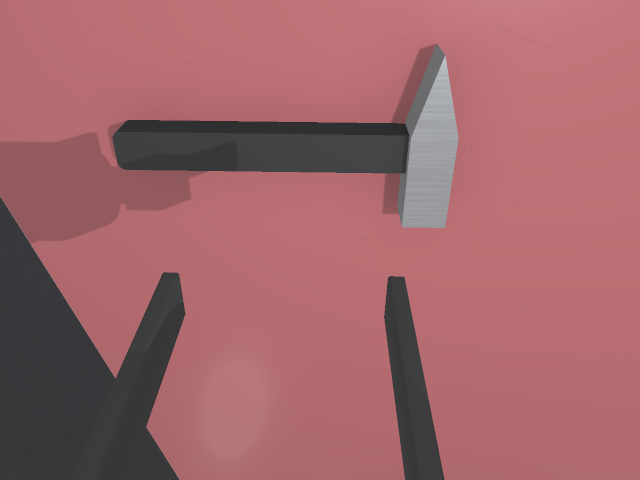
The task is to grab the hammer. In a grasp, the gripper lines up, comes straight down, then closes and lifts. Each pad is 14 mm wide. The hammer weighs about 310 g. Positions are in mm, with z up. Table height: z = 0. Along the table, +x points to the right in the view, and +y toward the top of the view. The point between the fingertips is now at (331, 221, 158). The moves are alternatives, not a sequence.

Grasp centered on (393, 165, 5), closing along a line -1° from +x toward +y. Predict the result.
It's held firmly, and lifts cleanly.

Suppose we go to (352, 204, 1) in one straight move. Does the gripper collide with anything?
Yes.

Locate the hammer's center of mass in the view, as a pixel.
(411, 155)

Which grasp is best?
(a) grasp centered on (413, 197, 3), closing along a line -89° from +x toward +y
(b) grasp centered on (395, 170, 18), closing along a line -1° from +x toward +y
(b)

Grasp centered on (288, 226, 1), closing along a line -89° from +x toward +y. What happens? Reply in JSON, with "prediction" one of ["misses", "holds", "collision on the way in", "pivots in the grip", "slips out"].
{"prediction": "collision on the way in"}

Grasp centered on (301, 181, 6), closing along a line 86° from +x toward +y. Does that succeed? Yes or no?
No

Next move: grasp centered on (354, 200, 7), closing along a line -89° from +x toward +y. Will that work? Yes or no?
Yes

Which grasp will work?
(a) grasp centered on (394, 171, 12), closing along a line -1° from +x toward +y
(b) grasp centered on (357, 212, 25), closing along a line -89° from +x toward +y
(a)

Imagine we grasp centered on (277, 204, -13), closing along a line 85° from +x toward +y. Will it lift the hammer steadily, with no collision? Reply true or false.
false

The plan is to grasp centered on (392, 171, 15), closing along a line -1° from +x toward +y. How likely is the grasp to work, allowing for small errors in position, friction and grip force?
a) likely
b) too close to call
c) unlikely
a
